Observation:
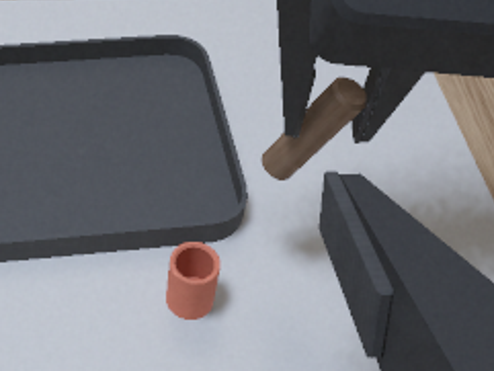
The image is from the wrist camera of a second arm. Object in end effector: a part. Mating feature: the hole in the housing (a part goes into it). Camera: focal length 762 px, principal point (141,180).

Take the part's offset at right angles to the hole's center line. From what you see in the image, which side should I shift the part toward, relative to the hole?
The left

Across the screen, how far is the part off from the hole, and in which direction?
24 mm to the right

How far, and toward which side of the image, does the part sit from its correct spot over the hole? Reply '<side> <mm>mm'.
right 24mm

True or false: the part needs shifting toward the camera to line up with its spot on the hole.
True

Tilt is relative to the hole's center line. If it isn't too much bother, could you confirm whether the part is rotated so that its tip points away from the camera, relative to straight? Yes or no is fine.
Yes

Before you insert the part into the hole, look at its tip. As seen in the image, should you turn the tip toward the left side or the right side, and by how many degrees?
The right side, 22 degrees

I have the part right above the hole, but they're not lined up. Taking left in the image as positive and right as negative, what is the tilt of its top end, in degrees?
-22°

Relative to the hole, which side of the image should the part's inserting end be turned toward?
Right
